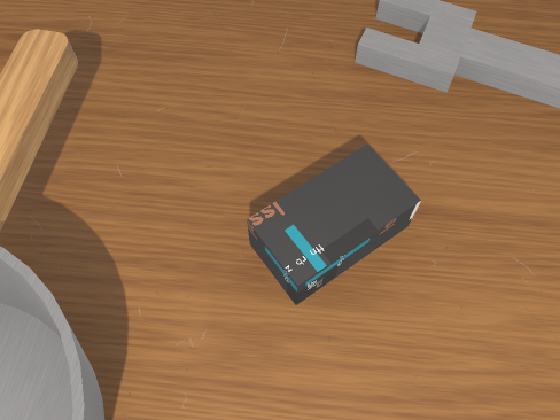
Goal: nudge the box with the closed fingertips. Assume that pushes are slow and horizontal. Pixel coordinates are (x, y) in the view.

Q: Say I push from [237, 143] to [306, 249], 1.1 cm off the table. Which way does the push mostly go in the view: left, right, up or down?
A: down

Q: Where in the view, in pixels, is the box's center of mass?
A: [332, 223]

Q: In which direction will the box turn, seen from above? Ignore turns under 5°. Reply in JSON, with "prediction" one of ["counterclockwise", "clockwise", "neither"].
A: {"prediction": "counterclockwise"}
